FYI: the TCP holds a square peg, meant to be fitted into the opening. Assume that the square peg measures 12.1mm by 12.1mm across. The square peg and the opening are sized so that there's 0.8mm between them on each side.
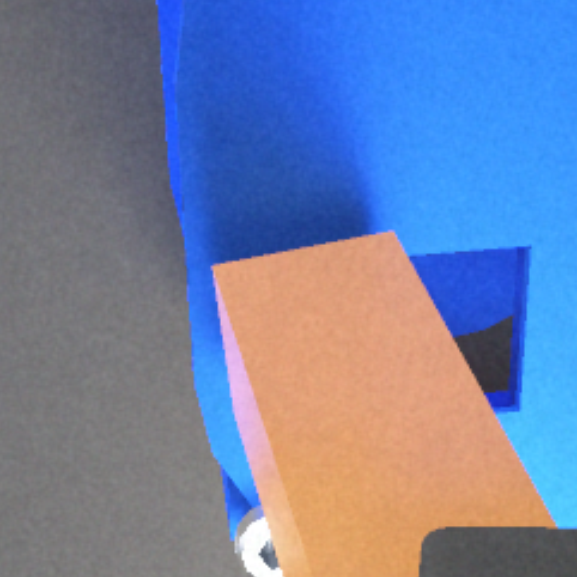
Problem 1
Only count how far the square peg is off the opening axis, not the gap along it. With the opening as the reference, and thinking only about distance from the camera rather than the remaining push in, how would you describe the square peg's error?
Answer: Closer to the camera than the target
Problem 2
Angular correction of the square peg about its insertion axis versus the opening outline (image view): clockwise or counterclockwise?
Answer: clockwise
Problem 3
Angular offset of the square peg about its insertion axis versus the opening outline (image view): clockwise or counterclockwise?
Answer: counterclockwise
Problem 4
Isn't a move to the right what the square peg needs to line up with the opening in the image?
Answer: Yes
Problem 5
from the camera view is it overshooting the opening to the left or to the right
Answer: to the left
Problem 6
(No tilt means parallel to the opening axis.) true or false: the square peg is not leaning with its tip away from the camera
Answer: true
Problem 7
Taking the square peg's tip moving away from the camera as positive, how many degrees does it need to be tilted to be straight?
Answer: 3.0°
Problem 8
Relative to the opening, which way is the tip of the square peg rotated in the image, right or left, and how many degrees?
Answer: Left, 4.1 degrees
